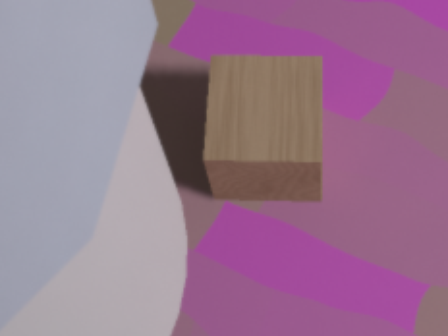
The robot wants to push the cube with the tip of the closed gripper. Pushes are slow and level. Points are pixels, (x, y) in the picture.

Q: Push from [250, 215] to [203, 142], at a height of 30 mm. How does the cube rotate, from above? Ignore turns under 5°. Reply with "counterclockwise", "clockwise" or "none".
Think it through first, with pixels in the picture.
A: In the picture, it goes mostly up.
The center of mass is at [267, 129]. Projected to the push's height, it's at [265, 114].
The push's line passes left of the center of mass.
Pushing up, left of the center of mass, turns it clockwise.
Answer: clockwise
